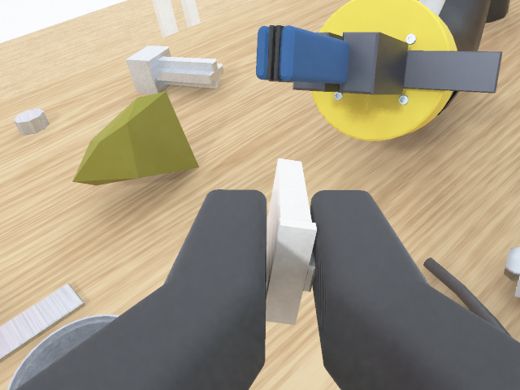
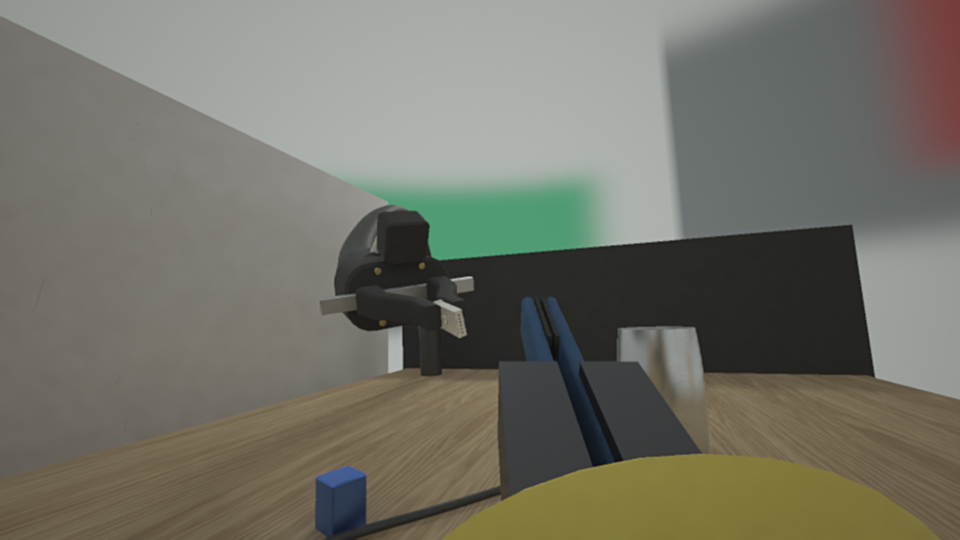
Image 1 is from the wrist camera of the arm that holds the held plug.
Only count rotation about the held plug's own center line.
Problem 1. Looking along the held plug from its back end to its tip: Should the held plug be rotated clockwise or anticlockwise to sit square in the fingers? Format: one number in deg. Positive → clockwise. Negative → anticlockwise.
-8.5

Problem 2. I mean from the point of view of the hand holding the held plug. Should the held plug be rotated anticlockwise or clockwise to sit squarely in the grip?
anticlockwise
